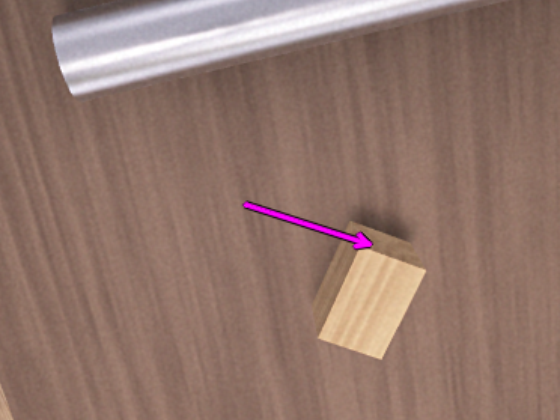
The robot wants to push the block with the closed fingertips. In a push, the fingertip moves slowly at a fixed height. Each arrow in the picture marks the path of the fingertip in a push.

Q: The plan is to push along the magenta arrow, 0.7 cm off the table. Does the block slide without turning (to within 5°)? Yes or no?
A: No
